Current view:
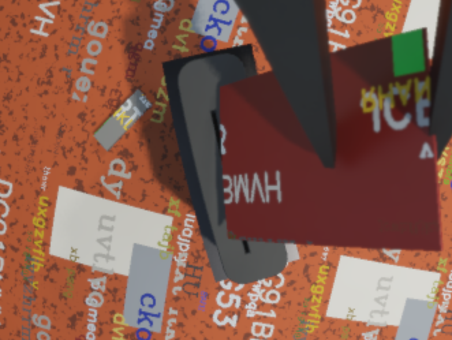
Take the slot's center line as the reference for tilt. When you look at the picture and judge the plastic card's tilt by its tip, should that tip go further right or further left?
The tip should go further right.

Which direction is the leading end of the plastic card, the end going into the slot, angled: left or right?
left

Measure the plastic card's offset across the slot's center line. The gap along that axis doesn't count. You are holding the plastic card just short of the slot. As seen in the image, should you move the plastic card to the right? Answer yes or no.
Yes

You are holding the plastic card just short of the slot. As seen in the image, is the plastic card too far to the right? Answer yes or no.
No

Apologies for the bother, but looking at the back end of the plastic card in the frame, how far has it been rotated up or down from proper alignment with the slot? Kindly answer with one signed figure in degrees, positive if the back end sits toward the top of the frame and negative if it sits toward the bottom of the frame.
+6°

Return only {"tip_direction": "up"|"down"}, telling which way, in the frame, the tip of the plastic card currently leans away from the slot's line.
{"tip_direction": "down"}

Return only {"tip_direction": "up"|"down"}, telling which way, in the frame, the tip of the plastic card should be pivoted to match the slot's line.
{"tip_direction": "up"}

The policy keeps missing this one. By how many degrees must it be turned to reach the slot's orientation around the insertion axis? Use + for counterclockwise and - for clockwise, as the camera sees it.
12°

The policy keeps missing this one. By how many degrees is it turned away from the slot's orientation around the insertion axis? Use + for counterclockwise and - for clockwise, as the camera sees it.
-12°

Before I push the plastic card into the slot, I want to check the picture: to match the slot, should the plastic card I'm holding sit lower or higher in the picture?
lower

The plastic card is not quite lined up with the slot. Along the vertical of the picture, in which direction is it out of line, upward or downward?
Upward
